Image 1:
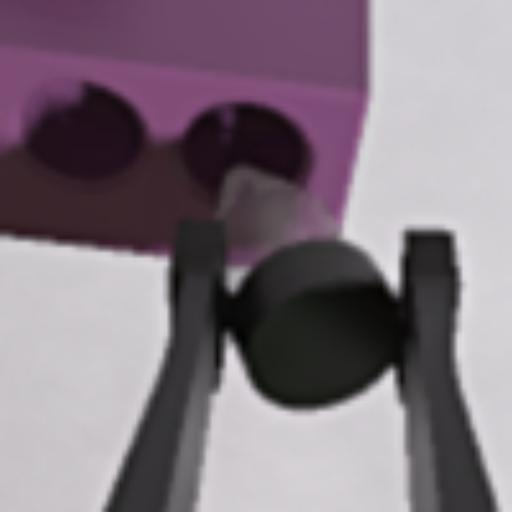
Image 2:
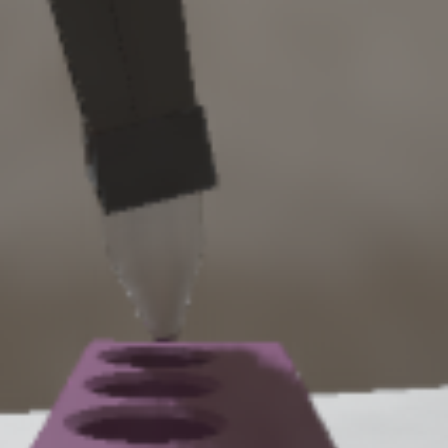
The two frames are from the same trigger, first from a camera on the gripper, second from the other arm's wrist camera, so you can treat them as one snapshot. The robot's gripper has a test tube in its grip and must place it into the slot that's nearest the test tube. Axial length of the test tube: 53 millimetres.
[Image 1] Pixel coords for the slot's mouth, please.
(241, 158)
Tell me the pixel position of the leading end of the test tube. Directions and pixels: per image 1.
(240, 179)
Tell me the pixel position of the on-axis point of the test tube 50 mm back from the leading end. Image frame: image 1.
(322, 337)
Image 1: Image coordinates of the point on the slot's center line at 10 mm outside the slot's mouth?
(237, 190)
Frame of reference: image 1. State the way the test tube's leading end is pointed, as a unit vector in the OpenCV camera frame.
[-0.25, -0.58, 0.77]
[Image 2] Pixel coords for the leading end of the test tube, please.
(166, 339)
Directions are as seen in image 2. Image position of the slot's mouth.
(157, 356)
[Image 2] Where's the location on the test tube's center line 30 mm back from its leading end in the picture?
(152, 214)
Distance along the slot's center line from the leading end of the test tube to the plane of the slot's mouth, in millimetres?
4.0 mm
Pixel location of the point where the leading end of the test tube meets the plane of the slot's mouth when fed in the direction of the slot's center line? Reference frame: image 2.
(166, 356)
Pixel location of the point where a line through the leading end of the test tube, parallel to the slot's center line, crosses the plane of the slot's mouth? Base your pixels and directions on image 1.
(241, 167)
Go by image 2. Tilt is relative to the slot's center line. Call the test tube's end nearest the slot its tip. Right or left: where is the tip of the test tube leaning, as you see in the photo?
right
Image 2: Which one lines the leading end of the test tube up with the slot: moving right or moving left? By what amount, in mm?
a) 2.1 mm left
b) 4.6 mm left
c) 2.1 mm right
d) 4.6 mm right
a
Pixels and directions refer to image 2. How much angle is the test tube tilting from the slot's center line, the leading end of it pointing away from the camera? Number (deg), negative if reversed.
-20
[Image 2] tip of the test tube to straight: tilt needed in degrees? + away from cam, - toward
+20°
